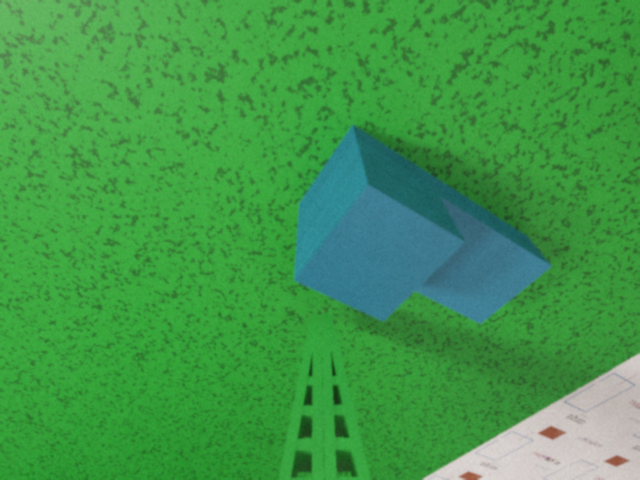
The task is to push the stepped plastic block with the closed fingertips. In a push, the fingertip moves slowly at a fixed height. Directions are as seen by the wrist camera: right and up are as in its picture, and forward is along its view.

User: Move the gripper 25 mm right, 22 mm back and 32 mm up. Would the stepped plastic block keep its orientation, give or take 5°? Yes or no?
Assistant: Yes

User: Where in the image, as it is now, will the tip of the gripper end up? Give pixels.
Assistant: (397, 242)
